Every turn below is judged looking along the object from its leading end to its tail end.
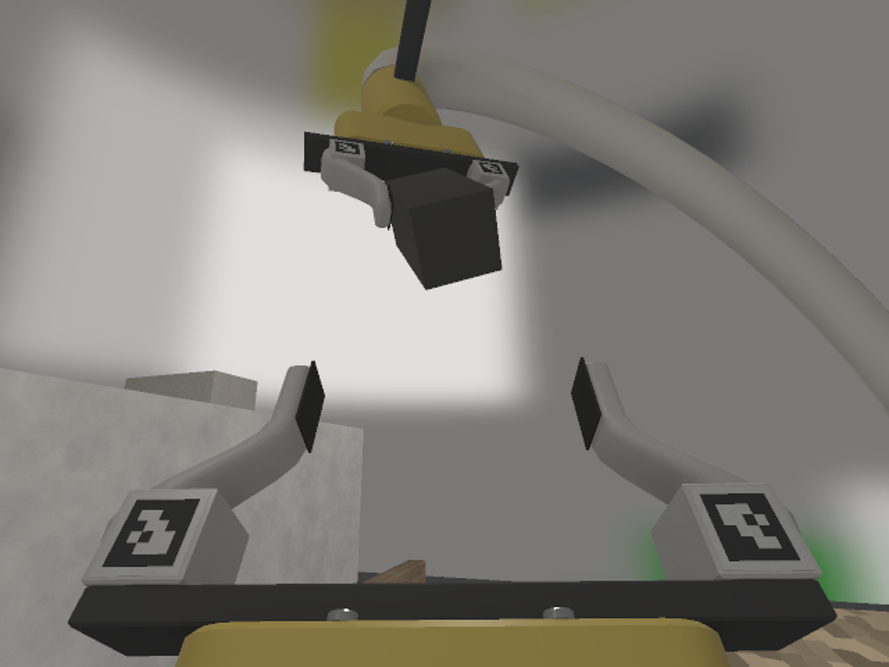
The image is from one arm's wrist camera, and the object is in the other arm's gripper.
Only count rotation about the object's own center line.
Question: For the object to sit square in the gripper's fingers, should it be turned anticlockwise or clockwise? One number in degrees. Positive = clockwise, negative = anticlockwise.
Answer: 19

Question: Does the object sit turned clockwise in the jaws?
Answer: no
